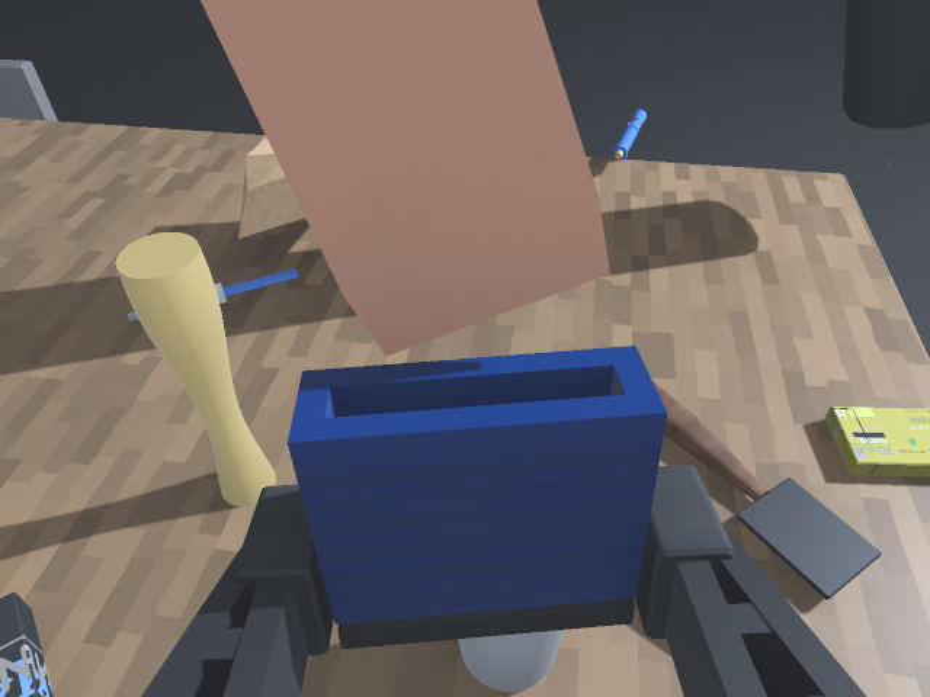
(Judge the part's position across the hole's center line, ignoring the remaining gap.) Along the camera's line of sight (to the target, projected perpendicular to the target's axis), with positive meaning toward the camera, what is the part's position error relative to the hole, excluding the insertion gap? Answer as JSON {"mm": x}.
{"mm": -6.7}
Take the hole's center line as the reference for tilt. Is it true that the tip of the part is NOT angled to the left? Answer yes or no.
yes
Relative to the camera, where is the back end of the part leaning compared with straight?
Away from the camera
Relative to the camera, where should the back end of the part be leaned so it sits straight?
Toward the camera
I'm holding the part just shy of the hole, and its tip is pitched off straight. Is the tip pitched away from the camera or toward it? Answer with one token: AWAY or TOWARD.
TOWARD
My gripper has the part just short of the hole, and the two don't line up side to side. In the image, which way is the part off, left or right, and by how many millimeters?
Right, 2.4 mm
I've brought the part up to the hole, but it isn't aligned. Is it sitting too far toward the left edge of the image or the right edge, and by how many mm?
The right edge, 2.4 mm
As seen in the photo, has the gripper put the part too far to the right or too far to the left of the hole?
It has put it too far to the right.
